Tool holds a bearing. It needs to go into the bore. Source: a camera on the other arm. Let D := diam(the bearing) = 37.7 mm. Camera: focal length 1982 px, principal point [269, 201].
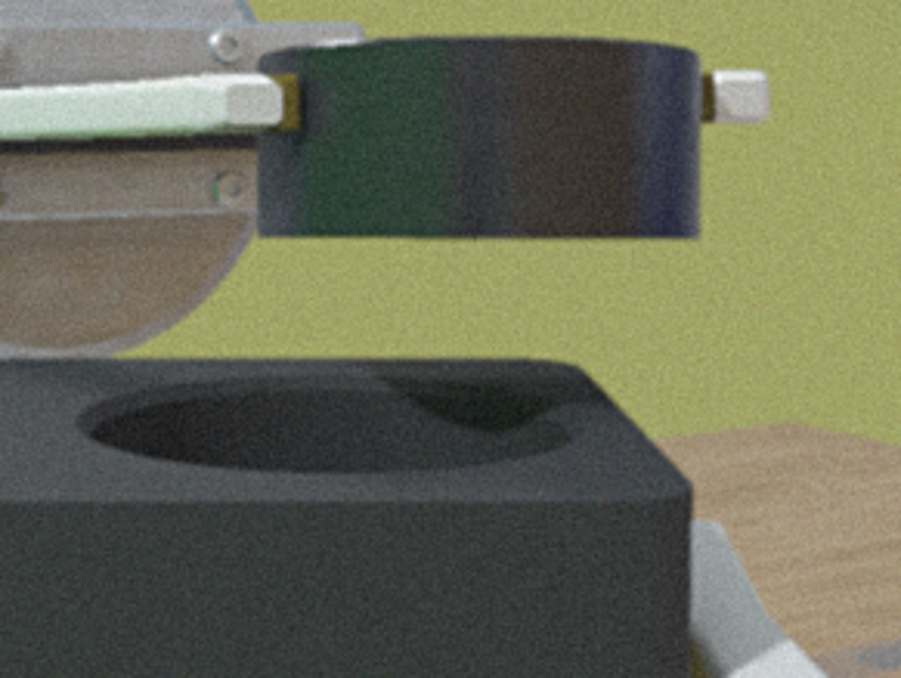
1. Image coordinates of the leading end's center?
[476, 239]
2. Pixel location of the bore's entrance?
[330, 418]
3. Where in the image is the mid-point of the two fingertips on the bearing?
[509, 100]
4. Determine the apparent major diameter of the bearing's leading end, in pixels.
441
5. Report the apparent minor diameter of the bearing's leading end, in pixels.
6
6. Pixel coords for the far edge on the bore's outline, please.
[338, 377]
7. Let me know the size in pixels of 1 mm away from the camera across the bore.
2.4
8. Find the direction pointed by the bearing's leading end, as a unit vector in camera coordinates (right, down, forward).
[0.00, 1.00, -0.02]
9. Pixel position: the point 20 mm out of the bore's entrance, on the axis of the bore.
[330, 169]
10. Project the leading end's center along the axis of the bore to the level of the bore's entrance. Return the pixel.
[475, 392]
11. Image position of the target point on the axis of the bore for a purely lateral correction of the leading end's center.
[330, 253]
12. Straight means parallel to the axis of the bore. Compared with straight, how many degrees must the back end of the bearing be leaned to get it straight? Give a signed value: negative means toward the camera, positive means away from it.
-6°
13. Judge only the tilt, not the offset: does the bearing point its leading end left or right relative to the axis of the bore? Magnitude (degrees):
0 degrees
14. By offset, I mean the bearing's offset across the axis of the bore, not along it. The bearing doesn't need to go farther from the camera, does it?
No, it doesn't.
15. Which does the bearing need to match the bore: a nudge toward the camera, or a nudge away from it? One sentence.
It needs a nudge toward the camera.
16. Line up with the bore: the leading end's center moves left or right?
Left
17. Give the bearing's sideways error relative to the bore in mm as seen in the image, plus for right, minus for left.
+12.0 mm
